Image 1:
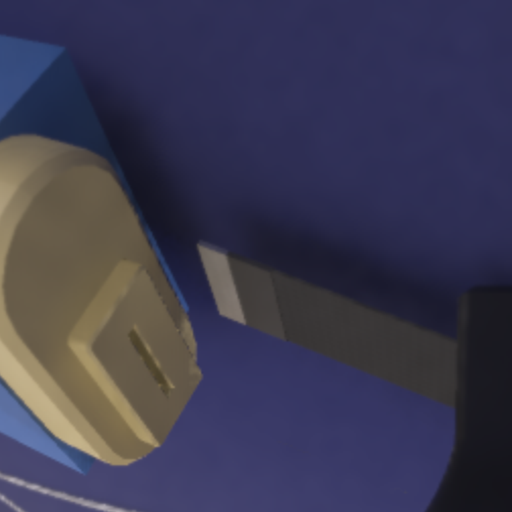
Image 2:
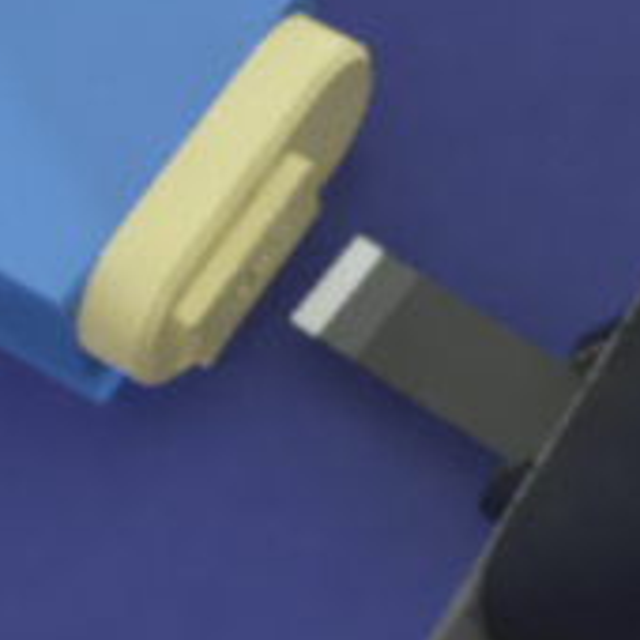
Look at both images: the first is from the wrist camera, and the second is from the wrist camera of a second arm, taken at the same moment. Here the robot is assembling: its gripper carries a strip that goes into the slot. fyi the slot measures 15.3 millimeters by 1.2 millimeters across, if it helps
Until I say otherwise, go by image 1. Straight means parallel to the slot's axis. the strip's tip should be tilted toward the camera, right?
no
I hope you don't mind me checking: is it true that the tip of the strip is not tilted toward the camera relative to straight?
No
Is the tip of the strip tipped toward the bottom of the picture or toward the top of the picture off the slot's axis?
Up
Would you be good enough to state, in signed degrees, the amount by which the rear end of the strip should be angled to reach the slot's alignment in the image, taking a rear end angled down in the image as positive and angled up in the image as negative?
-2°
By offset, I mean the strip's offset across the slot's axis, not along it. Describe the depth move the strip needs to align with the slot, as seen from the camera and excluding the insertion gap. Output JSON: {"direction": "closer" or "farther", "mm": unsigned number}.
{"direction": "farther", "mm": 1.8}
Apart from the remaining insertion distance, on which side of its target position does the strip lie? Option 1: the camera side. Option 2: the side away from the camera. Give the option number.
1
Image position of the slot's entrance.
(152, 363)
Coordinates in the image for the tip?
(210, 279)
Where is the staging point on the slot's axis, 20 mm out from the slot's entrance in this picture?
(286, 418)
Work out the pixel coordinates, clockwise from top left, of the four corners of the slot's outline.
(134, 327), (172, 388), (168, 396), (129, 335)
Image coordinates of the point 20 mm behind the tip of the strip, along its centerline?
(355, 336)
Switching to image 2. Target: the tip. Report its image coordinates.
(325, 278)
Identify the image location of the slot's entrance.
(259, 265)
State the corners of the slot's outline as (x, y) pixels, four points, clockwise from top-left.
(292, 217), (293, 221), (226, 315), (225, 311)
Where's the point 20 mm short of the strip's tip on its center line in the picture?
(450, 357)
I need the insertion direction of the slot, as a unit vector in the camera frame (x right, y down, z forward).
[-0.86, -0.44, 0.25]
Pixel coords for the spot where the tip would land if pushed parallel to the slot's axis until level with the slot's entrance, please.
(295, 262)
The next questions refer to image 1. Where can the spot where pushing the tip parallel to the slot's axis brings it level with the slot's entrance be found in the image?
(180, 268)
